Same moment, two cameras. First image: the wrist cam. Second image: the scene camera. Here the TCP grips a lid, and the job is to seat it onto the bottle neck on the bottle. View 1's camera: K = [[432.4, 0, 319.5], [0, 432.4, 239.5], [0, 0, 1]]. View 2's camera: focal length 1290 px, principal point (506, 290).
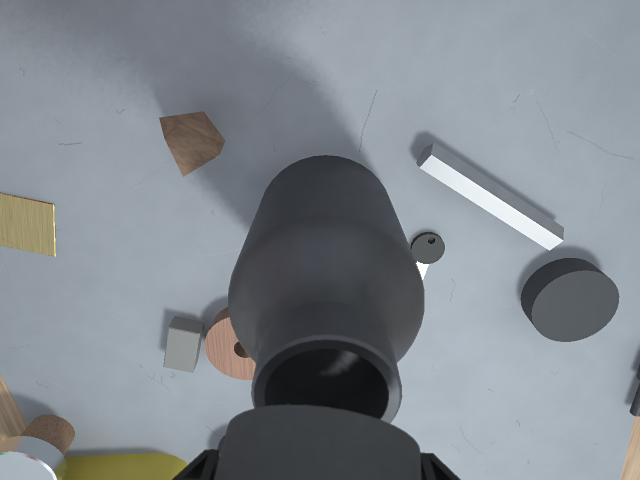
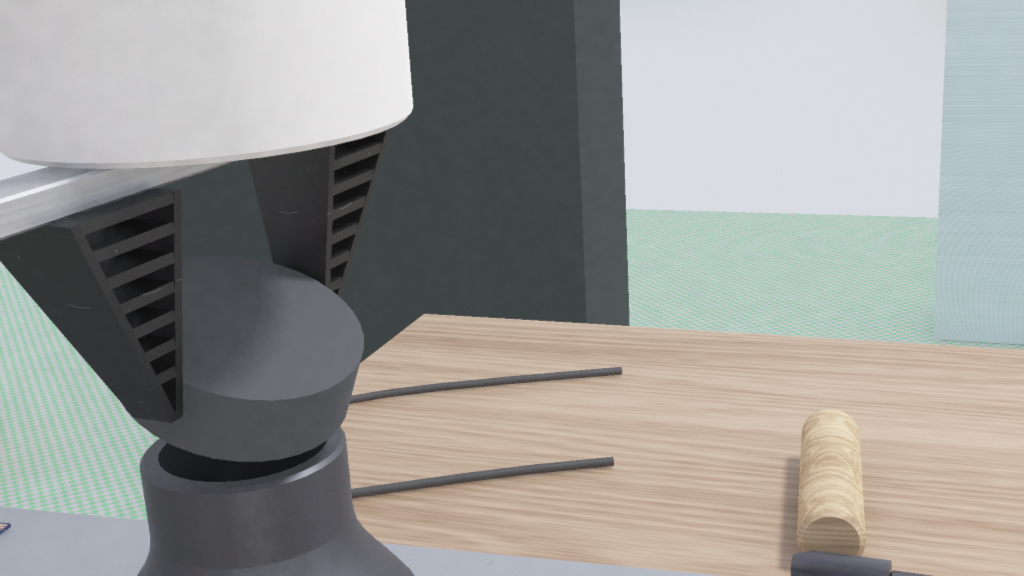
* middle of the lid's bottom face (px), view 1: (322, 442)
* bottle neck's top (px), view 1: (326, 398)
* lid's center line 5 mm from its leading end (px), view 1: (320, 464)
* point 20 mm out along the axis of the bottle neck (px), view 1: (326, 462)
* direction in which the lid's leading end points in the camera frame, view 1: [0.12, -0.74, 0.67]
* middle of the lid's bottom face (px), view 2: (233, 383)
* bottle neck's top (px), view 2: (243, 445)
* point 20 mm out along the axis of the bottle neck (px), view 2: (232, 354)
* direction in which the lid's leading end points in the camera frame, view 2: [-0.26, 0.82, 0.52]
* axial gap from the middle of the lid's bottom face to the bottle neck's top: 14 mm
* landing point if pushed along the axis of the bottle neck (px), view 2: (242, 447)
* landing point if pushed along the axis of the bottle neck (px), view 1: (322, 399)
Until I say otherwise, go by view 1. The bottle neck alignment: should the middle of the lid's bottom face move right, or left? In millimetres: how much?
1 mm right
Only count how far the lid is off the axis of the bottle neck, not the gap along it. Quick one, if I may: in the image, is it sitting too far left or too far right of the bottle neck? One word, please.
left
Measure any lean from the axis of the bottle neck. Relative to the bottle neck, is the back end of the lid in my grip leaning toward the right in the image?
No
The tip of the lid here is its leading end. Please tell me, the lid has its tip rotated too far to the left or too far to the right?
Too far to the right.
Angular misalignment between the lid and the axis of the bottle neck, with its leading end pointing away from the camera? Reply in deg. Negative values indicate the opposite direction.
-23
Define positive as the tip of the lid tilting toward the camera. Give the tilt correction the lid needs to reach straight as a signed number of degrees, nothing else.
-23
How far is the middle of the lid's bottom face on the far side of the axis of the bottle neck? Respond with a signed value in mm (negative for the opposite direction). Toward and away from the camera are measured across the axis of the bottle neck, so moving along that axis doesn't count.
0
